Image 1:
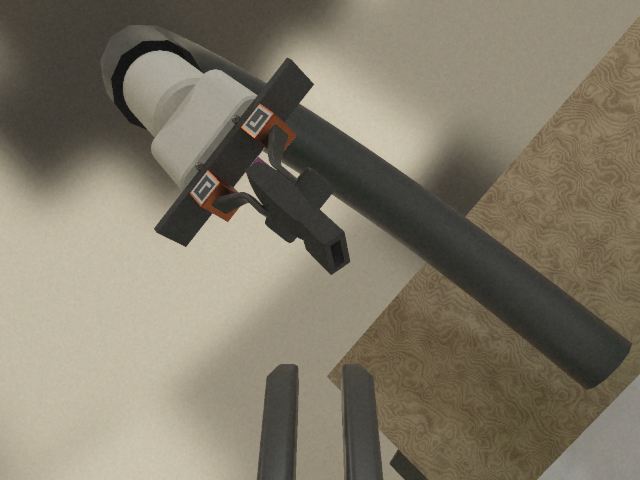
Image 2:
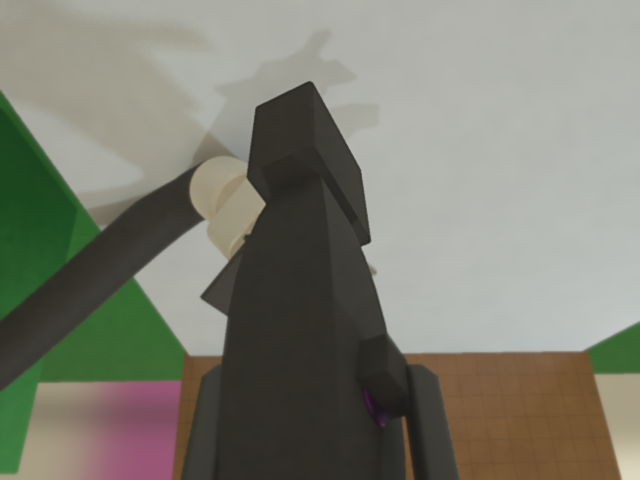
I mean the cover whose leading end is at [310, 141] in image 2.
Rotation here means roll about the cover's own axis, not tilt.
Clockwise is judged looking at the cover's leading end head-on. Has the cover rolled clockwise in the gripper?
yes

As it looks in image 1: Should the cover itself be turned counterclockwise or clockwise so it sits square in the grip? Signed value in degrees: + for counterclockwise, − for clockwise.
27

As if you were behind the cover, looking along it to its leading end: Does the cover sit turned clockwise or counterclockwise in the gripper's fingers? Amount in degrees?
27° counterclockwise
